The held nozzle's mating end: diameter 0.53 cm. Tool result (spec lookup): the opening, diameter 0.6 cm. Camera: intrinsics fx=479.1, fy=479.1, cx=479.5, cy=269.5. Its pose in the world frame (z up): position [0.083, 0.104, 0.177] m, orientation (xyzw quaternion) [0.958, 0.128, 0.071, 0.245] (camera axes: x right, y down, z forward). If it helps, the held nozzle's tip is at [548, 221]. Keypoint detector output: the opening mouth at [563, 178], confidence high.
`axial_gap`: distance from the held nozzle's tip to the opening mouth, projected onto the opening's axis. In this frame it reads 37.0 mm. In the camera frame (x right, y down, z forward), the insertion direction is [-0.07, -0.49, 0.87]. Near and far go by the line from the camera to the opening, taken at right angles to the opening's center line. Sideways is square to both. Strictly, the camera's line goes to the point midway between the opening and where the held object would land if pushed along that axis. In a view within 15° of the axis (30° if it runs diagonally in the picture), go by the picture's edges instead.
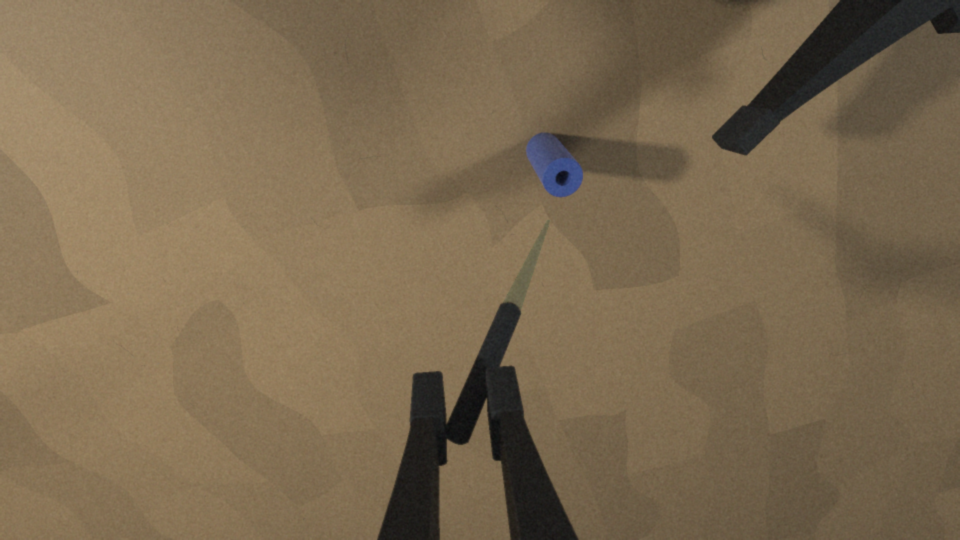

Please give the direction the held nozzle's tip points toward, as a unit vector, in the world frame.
[0.31, 0.48, -0.82]
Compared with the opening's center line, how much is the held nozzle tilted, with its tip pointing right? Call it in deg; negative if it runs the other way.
+34
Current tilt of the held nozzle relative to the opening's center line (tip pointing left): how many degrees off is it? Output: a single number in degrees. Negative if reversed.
-34
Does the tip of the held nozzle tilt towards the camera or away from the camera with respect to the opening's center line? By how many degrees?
Towards, 5°
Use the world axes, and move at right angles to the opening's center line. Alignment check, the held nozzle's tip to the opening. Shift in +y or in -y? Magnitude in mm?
+y, 5.0 mm
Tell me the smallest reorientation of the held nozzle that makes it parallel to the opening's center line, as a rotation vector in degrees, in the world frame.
[-29, 19, 0]
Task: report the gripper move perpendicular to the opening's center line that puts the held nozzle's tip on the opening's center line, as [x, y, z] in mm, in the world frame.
[12.0, 5.0, 0.0]
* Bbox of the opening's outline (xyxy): [555, 170, 570, 185]
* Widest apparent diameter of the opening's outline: 16 px
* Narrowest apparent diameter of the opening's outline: 14 px
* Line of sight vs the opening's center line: 23°
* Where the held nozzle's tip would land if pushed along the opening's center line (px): [529, 182]
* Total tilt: 35°
